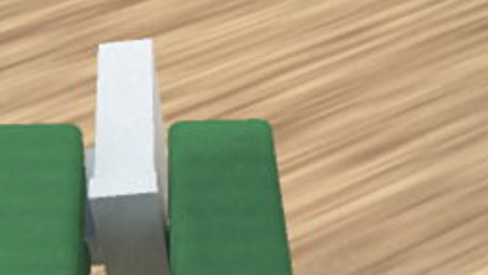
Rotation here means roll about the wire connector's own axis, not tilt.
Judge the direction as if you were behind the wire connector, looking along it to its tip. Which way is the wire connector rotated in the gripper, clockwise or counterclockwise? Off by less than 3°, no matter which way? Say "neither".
counterclockwise
